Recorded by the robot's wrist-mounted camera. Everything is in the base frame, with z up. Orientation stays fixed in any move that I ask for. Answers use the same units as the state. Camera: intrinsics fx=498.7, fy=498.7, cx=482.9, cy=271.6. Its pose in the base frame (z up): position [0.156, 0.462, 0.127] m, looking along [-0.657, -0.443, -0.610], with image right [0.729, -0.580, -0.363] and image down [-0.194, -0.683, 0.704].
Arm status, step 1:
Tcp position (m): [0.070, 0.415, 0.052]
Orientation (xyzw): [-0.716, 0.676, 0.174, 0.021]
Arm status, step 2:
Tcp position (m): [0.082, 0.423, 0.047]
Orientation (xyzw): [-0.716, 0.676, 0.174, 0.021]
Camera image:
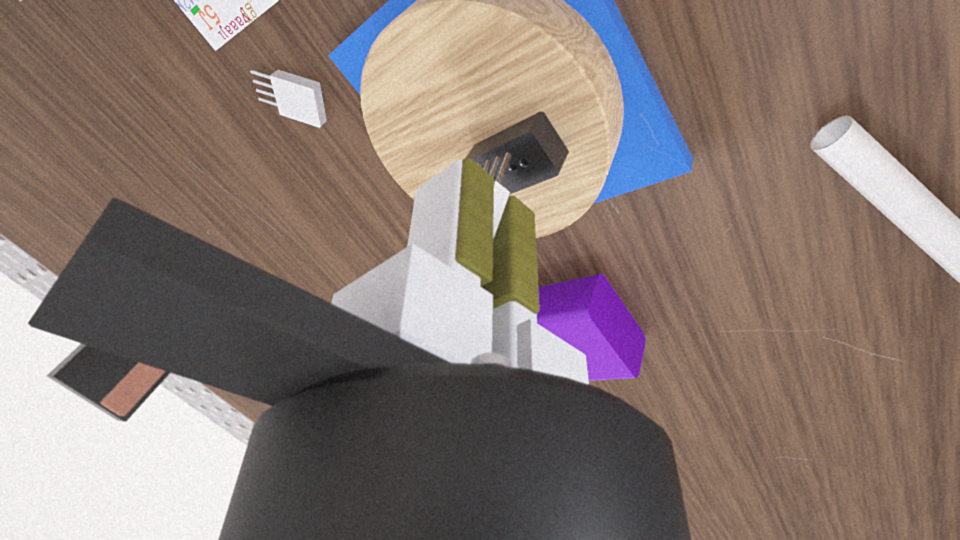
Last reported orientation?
[-0.716, 0.676, 0.174, 0.021]
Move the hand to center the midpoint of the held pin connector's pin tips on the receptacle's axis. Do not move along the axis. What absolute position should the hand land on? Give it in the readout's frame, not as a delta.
[0.081, 0.418, 0.047]
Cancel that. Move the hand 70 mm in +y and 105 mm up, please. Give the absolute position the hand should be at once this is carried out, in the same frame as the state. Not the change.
[0.082, 0.493, 0.152]
